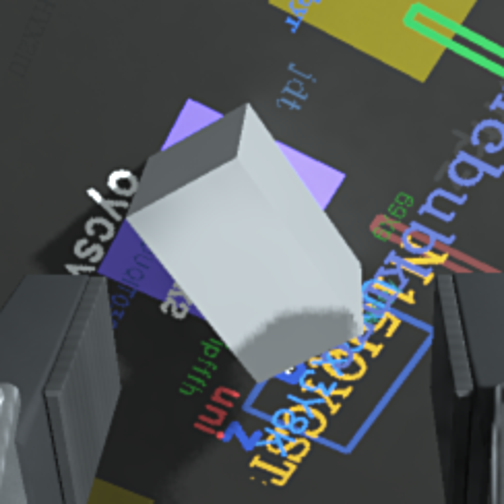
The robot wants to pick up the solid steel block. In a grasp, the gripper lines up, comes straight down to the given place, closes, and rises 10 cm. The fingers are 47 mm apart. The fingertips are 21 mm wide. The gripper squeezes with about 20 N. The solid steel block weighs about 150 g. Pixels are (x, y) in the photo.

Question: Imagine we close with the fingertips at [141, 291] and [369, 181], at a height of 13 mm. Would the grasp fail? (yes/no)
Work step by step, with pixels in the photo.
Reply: Way in: clear.
The fingers overlap it by 9 mm from their tips.
Width at the pads: 21 mm
Once gripped, the pads press on it head-on.
Weight: about 150 g
Center of mass: [253, 243], 2 mm horizontally from the middle of where it's gripped
The pads can hold that.
Answer: no
